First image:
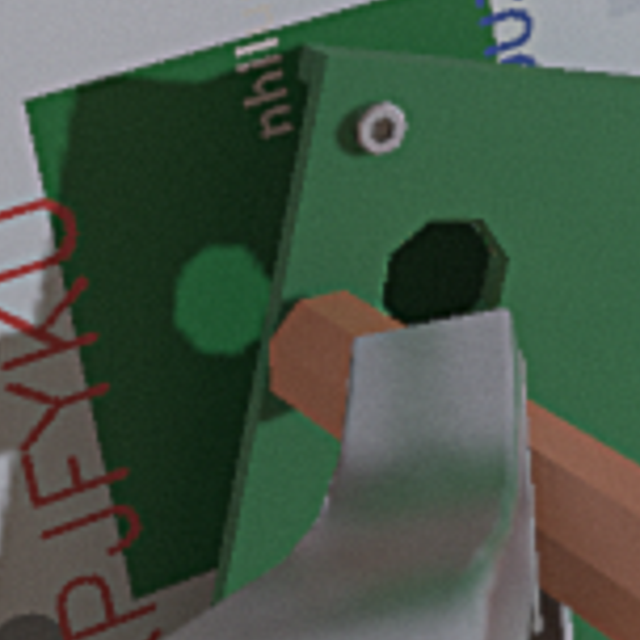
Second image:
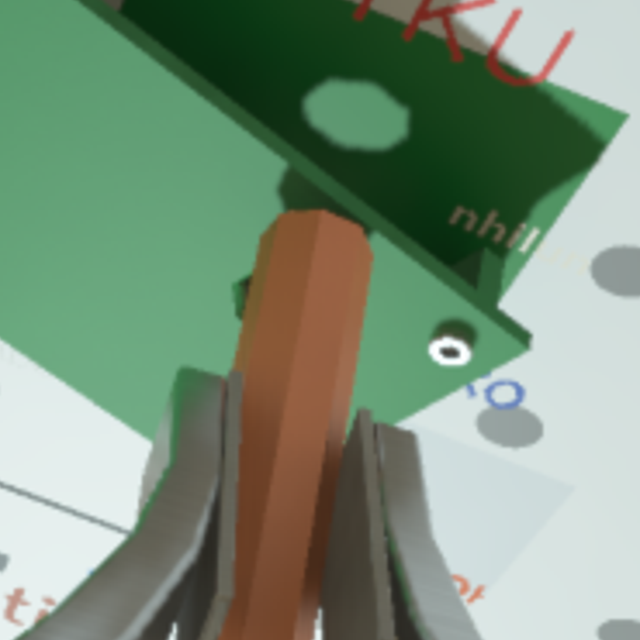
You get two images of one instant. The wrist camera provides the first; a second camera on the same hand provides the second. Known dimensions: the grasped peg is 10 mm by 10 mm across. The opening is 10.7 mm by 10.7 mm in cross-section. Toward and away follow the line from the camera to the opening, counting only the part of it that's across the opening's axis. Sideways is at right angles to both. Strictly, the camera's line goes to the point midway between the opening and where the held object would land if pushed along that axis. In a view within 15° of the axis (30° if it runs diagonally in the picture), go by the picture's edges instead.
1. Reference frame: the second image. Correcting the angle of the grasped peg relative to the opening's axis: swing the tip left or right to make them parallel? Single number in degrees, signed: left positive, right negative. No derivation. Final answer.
-4

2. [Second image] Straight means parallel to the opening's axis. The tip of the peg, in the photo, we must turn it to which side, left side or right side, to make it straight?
right

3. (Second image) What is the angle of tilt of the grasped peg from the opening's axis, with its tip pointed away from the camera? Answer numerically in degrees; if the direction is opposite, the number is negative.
-5

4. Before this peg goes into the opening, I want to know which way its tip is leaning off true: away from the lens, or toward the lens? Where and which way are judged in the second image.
Toward the lens

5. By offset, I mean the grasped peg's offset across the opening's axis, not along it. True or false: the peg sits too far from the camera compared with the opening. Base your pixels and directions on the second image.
False

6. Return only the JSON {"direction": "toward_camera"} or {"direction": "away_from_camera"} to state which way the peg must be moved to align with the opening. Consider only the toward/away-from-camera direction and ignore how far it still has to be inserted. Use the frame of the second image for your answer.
{"direction": "away_from_camera"}
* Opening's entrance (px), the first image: (443, 283)
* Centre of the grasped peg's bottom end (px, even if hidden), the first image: (323, 352)
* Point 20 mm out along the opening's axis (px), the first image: (556, 374)
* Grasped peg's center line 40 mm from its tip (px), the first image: (588, 527)
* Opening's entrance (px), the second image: (291, 306)
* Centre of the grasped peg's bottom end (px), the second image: (317, 242)
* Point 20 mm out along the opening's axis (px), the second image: (248, 465)
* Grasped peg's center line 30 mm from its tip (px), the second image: (266, 519)
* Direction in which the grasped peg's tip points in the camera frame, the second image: [0.16, -0.72, 0.68]
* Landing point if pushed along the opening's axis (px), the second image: (321, 226)
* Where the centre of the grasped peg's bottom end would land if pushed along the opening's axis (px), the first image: (314, 342)

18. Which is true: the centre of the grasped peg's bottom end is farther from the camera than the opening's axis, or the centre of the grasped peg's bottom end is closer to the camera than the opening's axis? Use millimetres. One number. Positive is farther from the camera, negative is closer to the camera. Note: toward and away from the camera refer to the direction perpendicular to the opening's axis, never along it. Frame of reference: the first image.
-5.9

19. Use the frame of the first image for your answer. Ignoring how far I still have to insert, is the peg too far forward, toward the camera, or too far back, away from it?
It's too far forward.
